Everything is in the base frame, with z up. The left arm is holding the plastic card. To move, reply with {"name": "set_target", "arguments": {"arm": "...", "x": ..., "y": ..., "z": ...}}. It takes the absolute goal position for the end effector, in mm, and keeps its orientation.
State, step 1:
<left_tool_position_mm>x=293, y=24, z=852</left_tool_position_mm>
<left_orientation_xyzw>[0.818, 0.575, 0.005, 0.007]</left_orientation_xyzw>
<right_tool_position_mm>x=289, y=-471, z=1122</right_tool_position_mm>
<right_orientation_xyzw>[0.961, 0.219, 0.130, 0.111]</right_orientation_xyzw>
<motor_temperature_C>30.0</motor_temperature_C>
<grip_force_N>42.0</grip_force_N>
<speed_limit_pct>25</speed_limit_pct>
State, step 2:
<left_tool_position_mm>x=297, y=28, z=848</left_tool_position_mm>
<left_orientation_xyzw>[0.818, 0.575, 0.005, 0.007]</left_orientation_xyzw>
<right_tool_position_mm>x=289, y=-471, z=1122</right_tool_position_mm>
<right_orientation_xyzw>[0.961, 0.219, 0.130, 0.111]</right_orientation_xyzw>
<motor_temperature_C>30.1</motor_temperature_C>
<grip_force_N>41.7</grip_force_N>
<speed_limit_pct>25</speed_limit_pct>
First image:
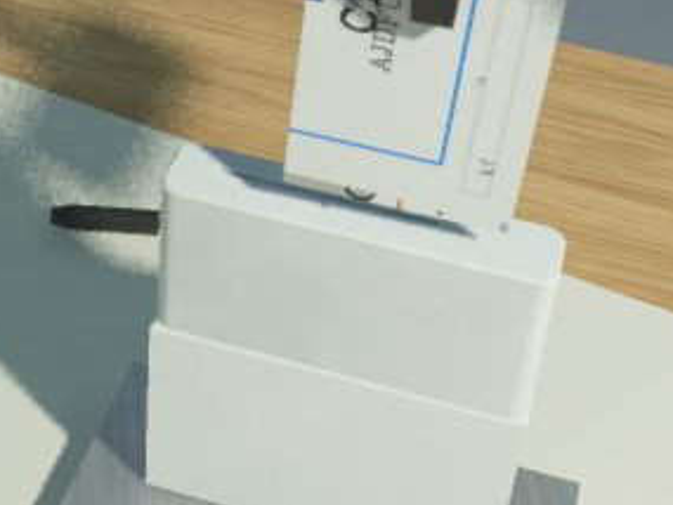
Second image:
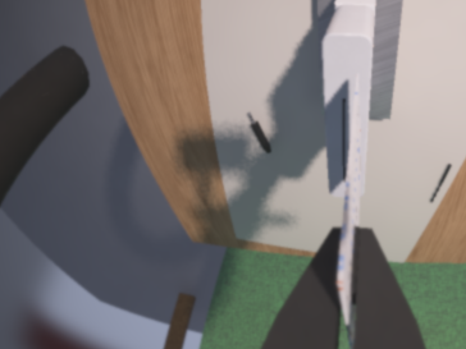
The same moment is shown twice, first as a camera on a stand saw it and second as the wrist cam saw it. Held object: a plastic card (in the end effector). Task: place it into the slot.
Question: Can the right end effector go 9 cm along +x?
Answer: {"name": "set_target", "arguments": {"arm": "right", "x": 379, "y": -471, "z": 1122}}
